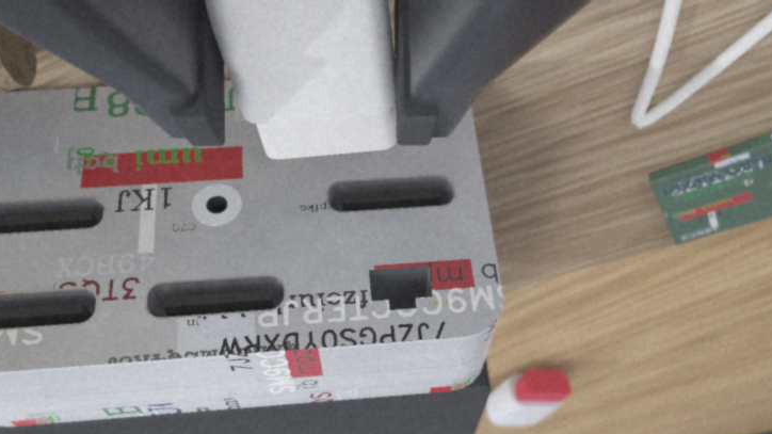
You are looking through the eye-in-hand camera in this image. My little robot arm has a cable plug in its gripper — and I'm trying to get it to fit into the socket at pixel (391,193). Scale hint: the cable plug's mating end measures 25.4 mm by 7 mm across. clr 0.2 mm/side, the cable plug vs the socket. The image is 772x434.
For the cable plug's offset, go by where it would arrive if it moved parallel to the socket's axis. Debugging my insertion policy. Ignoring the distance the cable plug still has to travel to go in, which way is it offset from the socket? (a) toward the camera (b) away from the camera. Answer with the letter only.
b
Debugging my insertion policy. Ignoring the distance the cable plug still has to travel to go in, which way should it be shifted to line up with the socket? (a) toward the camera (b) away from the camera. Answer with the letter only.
a
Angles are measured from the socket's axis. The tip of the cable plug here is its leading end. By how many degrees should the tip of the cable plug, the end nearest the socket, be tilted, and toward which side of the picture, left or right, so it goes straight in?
6° to the left
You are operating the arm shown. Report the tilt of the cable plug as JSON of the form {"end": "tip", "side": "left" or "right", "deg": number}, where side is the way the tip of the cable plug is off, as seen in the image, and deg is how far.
{"end": "tip", "side": "right", "deg": 6}
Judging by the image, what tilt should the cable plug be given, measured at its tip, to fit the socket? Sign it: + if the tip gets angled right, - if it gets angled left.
-6°
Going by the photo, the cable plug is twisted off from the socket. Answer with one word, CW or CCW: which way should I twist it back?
CCW
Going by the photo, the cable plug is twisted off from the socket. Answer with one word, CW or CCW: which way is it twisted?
CW
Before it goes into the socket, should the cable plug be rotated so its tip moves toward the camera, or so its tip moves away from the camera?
It should be rotated so its tip moves away from the camera.
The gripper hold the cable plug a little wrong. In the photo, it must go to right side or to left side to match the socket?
Right side
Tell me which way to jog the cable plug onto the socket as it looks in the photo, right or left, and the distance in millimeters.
Right, 11.5 millimeters
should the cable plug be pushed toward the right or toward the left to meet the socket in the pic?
toward the right
